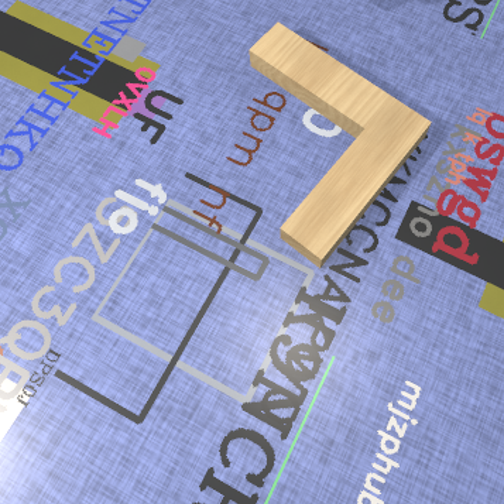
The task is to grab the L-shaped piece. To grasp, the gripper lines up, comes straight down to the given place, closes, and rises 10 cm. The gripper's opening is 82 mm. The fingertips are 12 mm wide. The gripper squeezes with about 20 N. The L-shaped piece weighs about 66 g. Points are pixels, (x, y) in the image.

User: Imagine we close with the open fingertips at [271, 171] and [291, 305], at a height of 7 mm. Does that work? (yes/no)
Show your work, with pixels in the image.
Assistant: Way in: clear.
The fingers overlap it by 11 mm from their tips.
They only catch its edge, so the first finger pushes it aside.
Answer: no
